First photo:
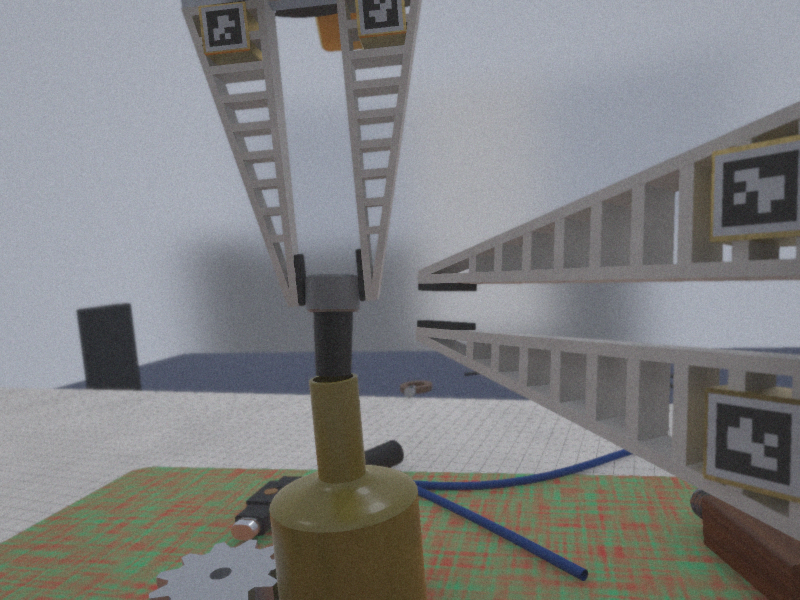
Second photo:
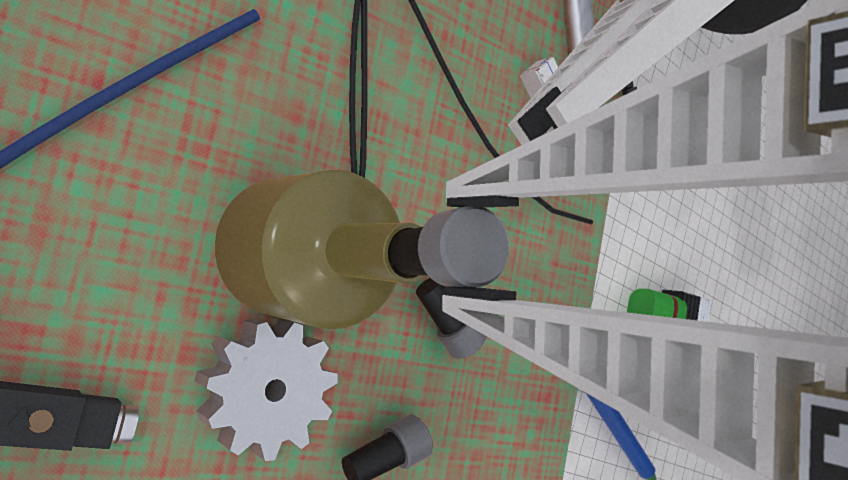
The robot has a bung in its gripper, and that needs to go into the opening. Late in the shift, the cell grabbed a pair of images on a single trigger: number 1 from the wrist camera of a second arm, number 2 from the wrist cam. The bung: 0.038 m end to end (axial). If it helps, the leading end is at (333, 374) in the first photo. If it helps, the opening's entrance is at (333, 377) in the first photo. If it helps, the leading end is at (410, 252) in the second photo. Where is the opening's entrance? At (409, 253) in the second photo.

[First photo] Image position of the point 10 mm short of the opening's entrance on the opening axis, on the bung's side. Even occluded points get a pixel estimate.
(330, 351)
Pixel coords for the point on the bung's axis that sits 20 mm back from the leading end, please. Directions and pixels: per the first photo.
(333, 322)
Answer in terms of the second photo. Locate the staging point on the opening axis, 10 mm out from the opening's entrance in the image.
(428, 253)
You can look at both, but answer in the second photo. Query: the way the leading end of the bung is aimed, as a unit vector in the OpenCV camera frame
[-0.47, 0.06, 0.88]
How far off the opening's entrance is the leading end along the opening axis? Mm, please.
1.1 mm
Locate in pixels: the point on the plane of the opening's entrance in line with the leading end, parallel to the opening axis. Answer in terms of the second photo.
(408, 252)
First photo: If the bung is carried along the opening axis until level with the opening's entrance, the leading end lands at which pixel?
(333, 377)
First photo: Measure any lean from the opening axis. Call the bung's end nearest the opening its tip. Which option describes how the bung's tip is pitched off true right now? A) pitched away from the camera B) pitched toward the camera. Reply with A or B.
B
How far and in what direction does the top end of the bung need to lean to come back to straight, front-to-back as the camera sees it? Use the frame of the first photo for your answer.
6° toward the camera
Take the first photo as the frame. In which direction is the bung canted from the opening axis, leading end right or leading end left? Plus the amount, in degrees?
5° left
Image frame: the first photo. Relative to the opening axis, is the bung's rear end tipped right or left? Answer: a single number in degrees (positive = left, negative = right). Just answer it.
-5
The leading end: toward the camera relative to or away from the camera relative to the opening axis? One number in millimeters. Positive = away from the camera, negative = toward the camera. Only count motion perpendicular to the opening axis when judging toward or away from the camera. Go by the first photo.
0.2
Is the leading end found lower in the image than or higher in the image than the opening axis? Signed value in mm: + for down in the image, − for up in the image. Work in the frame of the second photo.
-0.2
